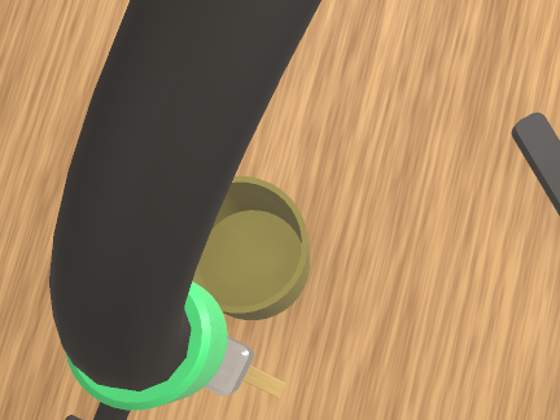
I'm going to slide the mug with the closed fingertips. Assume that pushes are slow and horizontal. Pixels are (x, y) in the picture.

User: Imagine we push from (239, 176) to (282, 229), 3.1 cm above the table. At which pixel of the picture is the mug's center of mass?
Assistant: (240, 248)

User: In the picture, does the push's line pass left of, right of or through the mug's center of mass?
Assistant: Right of it

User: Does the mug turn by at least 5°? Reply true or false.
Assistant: true
